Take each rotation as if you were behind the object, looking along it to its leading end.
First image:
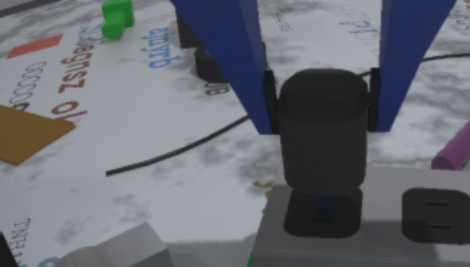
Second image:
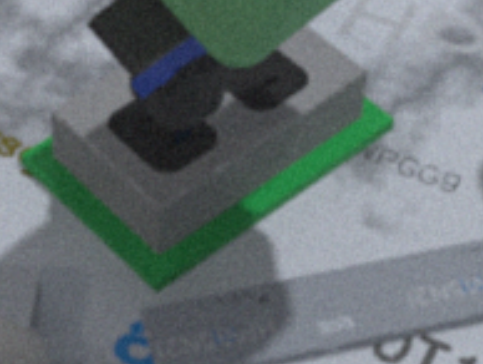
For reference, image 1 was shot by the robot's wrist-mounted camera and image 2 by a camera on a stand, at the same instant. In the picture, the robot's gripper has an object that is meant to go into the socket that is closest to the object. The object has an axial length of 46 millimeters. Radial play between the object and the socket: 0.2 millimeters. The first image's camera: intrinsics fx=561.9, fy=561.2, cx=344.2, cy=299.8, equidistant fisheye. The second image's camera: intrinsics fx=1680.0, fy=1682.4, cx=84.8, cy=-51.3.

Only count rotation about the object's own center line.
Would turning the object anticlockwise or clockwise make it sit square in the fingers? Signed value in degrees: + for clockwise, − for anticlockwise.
-5

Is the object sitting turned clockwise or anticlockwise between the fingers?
Clockwise
